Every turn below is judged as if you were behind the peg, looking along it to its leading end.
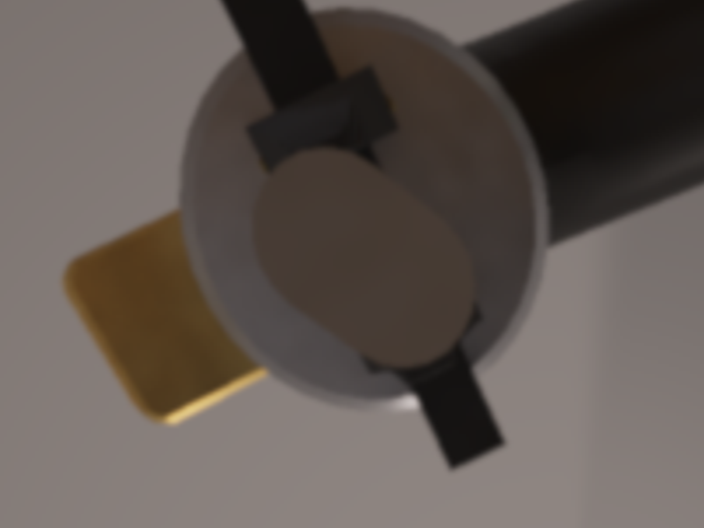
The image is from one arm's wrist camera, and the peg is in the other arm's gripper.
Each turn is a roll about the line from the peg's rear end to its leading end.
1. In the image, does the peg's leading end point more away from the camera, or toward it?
toward
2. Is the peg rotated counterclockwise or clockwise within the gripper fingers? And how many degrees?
30° clockwise
